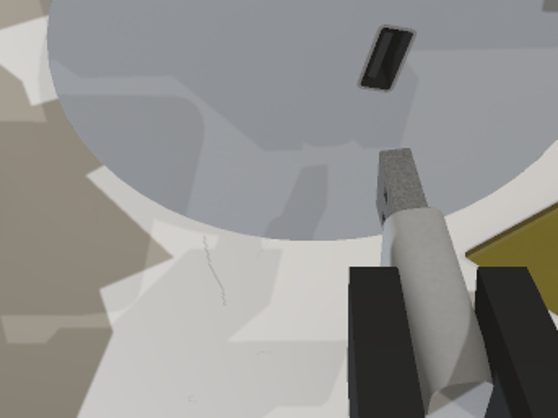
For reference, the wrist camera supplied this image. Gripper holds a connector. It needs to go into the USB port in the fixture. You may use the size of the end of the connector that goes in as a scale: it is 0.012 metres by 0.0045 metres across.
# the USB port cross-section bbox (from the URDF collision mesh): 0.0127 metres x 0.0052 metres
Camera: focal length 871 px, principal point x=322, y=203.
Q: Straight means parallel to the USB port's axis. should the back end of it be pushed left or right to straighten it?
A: left

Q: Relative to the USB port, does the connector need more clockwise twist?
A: Yes.

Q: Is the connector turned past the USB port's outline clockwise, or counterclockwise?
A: counterclockwise

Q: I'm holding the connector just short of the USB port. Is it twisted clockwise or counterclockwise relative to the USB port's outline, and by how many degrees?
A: Counterclockwise, 14 degrees.

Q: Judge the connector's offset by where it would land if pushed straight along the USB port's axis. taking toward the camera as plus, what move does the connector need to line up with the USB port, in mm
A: +3.3 mm

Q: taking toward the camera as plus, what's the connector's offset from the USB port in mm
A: -3.3 mm

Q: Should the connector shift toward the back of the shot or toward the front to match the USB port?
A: Toward the front

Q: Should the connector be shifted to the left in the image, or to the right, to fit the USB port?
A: It should be shifted to the right.

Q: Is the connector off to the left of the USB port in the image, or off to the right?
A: It's off to the left.
